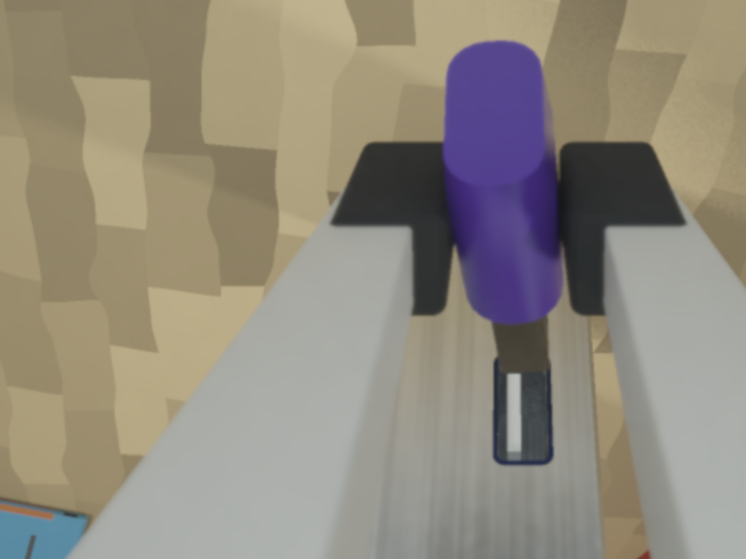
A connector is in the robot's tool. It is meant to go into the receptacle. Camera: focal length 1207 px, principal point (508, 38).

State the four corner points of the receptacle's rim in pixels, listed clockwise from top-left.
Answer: (498, 357), (545, 357), (548, 460), (497, 460)

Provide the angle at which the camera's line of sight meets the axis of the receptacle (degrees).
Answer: 35

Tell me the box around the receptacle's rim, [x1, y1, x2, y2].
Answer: [497, 357, 548, 460]

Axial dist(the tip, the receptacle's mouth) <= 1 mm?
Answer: No

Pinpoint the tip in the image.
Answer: (524, 313)

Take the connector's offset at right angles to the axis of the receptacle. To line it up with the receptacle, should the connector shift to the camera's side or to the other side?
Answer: the other side

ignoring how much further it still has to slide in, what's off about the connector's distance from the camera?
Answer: it's too close

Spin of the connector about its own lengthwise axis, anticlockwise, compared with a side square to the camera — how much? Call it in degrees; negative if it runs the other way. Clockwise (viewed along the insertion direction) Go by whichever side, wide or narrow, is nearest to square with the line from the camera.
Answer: -7

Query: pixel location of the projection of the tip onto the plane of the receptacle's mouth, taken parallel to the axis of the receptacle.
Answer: (522, 438)

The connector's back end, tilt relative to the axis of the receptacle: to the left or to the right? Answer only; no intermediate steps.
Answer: Left

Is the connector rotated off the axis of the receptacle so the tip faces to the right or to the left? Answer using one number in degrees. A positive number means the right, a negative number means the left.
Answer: 4

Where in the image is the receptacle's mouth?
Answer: (522, 407)

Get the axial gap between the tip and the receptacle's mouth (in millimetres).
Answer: 20.3

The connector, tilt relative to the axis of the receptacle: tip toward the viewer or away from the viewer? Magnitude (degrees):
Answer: 10° away

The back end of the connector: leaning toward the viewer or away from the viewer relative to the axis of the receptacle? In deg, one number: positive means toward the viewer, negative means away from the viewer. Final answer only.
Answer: 10

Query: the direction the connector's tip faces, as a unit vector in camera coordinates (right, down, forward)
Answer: [0.08, 0.66, 0.75]

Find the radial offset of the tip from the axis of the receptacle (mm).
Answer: 3.8
